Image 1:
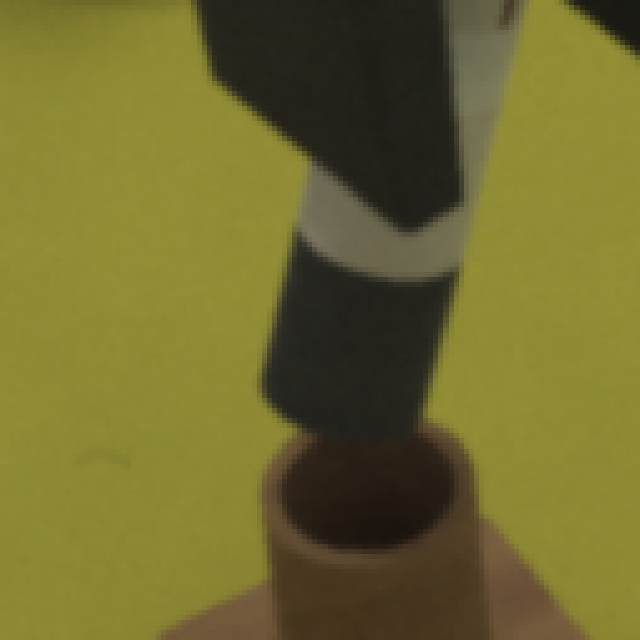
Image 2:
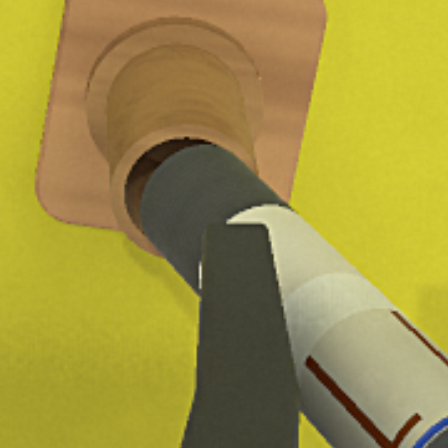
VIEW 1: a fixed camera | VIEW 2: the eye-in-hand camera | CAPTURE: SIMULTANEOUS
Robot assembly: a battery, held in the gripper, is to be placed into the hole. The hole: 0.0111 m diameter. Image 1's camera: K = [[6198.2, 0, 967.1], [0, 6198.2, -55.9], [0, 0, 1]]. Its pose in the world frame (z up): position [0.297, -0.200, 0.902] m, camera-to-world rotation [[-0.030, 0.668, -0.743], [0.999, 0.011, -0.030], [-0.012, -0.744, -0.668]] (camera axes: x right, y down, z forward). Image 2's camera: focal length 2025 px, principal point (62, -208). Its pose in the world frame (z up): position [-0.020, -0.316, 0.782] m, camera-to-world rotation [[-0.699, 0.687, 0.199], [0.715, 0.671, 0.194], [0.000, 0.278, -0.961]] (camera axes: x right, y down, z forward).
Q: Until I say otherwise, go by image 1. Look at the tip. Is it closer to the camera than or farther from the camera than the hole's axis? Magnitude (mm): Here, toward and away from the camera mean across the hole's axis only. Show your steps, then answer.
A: Image 1: tip at (340, 402), hole at (368, 487)
Image 2: tip at (193, 198), hole at (185, 193)
Let g be the gap along the axis, d the offset away from image 1's camera, and s the offset to the right in image 1
s ≈ -1.1 mm
In image 1 it looks 5.5 mm out along the axis: 0.69 g + 0.73 d = 5.5
In image 2 it looks 0.5 mm out along the axis: 0.46 g - 0.67 d + 0.58 s = 0.5
Solving: g = 5.7 mm, d = 2.2 mm
Answer: farther, 2.2 mm
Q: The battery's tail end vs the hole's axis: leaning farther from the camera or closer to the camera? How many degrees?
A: farther, 13 degrees
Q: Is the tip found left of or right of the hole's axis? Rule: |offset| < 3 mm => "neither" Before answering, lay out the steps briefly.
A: Tip at (340, 402), hole at (368, 487)
Gap along the axis ≈ 5.6 mm
Pushed straight in, it lands at (347, 464)
Its miss has a component of 17.5 px left
Scale that way ≈ 16.03 px/mm
Offset = 17.5 / 16.03 = 1.1 mm
Answer: neither
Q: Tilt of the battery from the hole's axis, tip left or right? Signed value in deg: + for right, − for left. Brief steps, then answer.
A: Tip at (340, 402)
10 mm back along its center line: (373, 267)
If it were straight, that would be at (327, 288)
The difference has a component of 47.7 px right
At about 16.38 px/mm, that's 47.7 / 16.38 = 2.9 mm
Its tail end leans asin(2.9 / 10) = 17° that way, so its tip points left
Answer: -17
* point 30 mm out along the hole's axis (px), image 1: (329, 141)
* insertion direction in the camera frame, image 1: [0.01, 0.74, 0.67]
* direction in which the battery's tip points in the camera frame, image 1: [-0.24, 0.86, 0.44]
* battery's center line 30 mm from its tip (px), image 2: (363, 374)
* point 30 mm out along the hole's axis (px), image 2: (209, 379)
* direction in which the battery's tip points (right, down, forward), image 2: [-0.36, -0.25, 0.90]
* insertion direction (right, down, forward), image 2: [0.00, -0.28, 0.96]
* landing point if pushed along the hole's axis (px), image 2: (189, 169)
